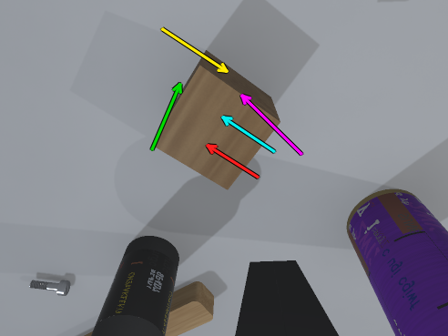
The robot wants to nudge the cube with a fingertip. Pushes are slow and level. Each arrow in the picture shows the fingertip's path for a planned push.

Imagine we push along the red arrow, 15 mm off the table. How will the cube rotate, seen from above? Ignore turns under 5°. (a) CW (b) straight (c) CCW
a

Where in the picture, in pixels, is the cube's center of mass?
[216, 118]

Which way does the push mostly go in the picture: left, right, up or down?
left
